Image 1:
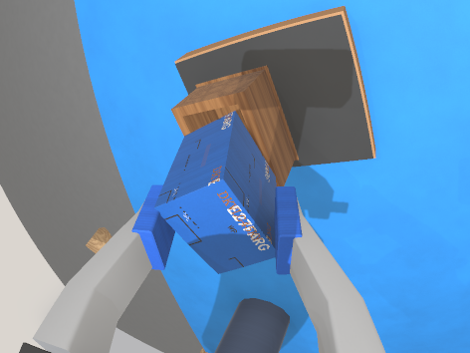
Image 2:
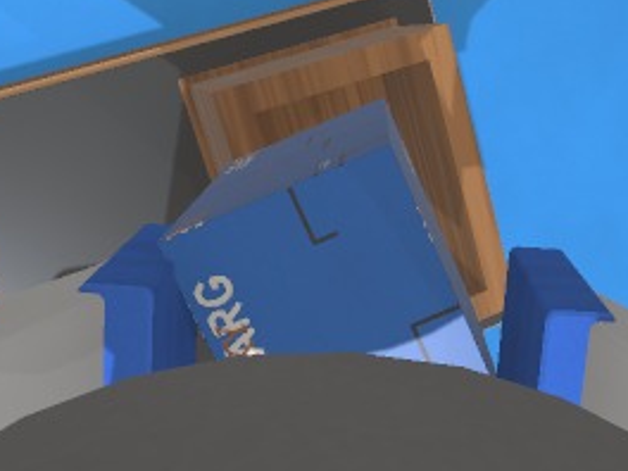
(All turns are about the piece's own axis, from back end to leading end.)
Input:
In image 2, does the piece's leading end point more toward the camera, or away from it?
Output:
Away
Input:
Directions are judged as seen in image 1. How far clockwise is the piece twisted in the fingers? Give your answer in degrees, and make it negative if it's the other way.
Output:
-27
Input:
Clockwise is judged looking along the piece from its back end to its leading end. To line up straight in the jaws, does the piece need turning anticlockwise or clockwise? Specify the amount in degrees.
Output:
27 degrees clockwise
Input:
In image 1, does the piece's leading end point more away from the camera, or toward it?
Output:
Away
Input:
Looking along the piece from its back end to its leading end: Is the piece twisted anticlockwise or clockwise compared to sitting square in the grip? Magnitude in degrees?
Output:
27 degrees anticlockwise
